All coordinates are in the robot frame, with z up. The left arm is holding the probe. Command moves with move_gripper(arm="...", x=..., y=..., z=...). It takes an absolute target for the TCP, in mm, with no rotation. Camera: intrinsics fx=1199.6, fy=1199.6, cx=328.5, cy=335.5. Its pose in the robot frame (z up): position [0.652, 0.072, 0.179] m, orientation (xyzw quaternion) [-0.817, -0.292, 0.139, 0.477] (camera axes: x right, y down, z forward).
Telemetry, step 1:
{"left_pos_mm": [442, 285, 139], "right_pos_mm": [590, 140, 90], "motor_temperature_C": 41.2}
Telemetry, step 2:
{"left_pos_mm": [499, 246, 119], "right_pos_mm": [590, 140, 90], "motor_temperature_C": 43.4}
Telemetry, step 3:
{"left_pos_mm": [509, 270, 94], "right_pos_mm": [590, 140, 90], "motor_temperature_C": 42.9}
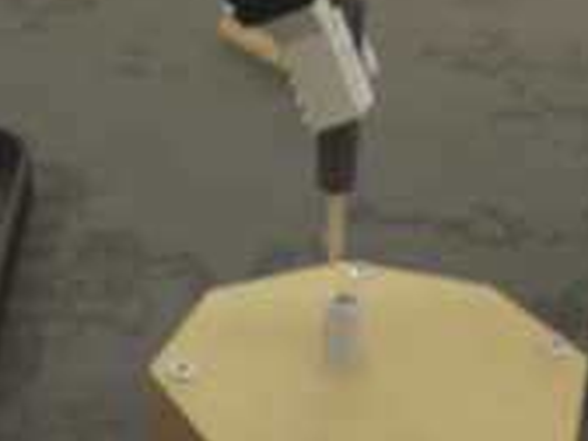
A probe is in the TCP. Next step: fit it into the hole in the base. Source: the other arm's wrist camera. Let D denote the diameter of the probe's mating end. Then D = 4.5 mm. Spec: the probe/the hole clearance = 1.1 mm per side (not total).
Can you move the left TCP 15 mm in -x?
move_gripper(arm="left", x=494, y=270, z=94)
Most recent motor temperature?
42.9 C
